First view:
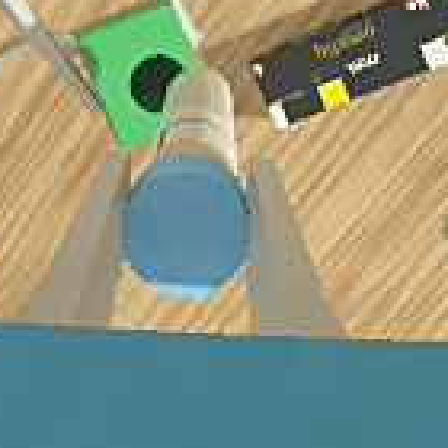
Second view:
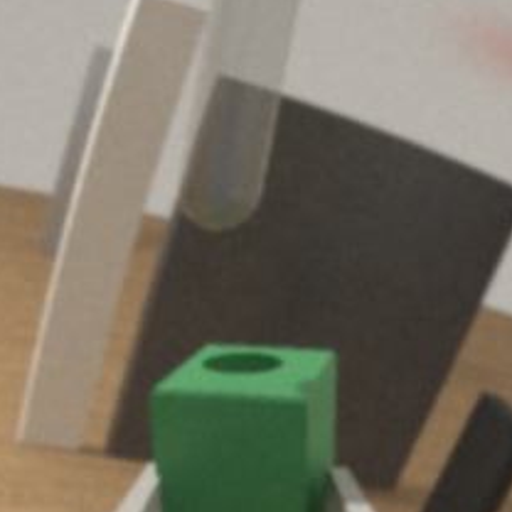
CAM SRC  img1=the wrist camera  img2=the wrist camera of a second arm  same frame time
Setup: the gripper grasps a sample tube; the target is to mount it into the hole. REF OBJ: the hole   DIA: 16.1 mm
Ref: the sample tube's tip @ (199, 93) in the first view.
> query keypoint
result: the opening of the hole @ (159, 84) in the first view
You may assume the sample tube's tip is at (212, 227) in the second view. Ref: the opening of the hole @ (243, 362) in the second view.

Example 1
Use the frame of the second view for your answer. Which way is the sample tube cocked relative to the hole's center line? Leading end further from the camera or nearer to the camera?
Further
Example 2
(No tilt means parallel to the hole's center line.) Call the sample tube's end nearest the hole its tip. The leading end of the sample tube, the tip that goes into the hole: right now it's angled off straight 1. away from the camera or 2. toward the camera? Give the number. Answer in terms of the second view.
1
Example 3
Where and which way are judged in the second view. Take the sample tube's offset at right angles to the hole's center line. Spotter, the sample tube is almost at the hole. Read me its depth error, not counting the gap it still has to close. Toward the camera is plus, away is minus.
-4 mm
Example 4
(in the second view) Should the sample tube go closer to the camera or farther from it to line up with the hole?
Closer
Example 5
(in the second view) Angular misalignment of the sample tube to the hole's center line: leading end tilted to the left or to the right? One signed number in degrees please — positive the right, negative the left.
-11
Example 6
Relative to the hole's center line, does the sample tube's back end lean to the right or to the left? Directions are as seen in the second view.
Right
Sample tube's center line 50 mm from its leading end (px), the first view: (194, 140)
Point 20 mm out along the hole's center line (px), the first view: (168, 91)
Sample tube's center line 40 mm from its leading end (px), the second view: (250, 24)
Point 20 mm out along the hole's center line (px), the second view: (241, 261)
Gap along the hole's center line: 26 mm
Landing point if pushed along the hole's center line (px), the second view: (215, 358)
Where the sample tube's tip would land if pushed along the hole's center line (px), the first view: (184, 84)
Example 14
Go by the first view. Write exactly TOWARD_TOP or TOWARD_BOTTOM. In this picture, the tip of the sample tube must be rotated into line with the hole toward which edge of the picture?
TOWARD_BOTTOM
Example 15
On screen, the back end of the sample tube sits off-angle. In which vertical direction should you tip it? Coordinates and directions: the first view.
Up
